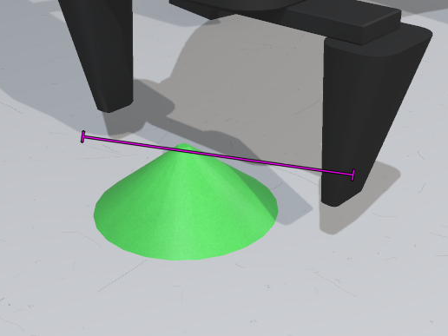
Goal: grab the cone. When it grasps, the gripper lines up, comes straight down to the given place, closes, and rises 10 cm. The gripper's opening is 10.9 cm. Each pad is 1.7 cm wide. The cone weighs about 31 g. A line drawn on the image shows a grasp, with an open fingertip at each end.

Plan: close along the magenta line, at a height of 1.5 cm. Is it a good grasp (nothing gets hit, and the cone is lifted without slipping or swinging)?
No
